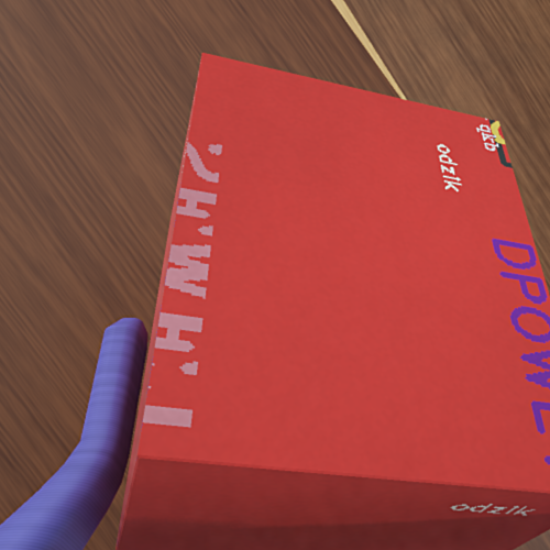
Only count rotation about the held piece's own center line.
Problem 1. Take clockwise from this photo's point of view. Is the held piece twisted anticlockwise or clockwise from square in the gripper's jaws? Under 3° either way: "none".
Clockwise

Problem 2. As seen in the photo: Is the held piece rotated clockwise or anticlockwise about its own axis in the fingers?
Clockwise

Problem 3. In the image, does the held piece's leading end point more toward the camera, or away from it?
Away

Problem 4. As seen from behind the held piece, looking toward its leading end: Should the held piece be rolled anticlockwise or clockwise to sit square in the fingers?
Anticlockwise
